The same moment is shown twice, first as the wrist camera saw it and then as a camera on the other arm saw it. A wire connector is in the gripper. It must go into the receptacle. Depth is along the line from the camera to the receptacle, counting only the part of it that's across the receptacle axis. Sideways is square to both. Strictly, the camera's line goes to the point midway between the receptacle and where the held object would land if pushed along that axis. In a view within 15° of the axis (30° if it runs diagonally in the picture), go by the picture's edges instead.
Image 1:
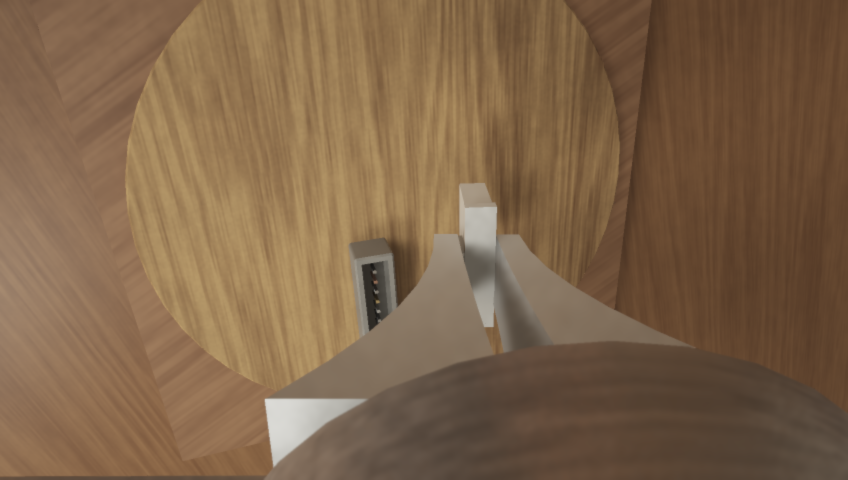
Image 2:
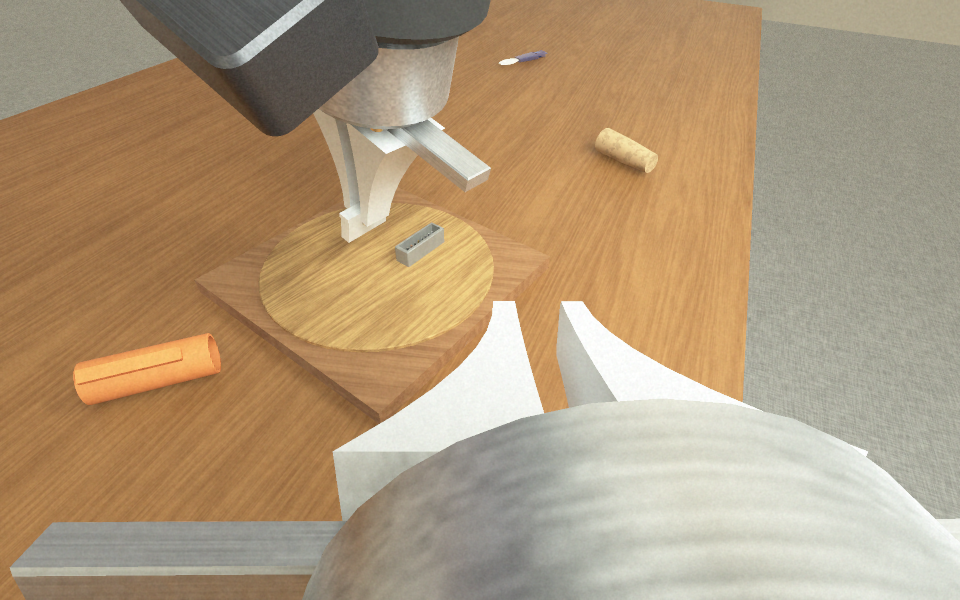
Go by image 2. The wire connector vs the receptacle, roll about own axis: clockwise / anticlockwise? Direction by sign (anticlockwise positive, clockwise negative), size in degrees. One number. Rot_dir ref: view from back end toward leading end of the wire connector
-1
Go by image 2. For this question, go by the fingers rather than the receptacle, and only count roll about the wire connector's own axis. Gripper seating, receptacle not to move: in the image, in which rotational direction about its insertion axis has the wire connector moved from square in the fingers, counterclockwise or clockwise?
Counterclockwise
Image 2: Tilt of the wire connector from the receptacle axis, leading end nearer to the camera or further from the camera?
further
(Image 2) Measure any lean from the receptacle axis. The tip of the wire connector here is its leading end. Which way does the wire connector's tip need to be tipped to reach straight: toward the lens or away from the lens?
Toward the lens, by 11°.
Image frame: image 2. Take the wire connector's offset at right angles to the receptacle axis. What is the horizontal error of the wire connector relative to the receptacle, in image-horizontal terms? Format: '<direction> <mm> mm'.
left 26 mm
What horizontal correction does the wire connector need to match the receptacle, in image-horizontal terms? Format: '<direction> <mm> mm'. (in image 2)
right 26 mm
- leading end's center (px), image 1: x=471, y=235
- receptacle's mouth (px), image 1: x=379, y=310
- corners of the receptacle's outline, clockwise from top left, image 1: x=361, y=264, x=387, y=260, x=396, y=351, x=371, y=356
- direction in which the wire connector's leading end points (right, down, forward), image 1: [-0.02, -0.42, 0.91]
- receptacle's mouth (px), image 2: x=419, y=236
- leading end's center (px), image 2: x=364, y=229
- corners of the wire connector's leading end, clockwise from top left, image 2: x=341, y=237, x=378, y=215, x=385, y=221, x=348, y=243
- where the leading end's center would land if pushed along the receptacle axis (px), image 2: x=365, y=237
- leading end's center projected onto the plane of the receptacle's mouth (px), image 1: x=463, y=227
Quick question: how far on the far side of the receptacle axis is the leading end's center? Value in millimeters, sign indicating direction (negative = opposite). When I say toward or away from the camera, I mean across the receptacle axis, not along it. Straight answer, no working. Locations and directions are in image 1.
-7
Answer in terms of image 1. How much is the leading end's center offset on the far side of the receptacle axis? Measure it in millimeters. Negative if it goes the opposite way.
-7
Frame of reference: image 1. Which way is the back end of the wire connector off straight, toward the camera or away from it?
Toward the camera, by 7°.
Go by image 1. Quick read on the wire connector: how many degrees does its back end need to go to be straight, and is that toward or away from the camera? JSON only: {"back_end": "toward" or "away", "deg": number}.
{"back_end": "away", "deg": 7}
